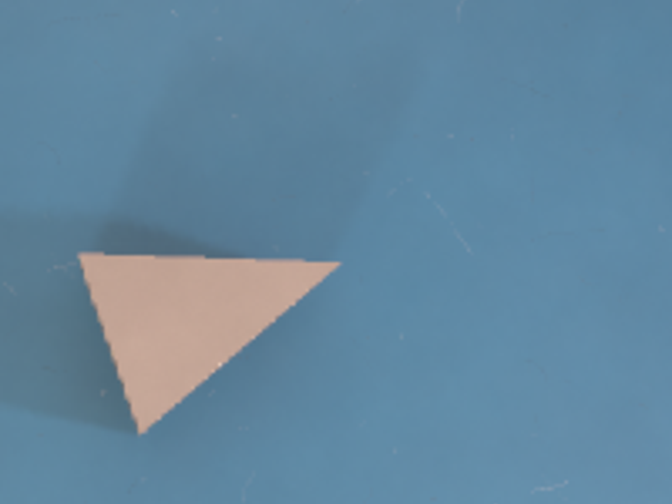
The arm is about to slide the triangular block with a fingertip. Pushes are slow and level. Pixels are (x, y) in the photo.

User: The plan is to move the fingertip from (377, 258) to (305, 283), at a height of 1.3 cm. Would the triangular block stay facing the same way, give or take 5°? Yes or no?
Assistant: Yes
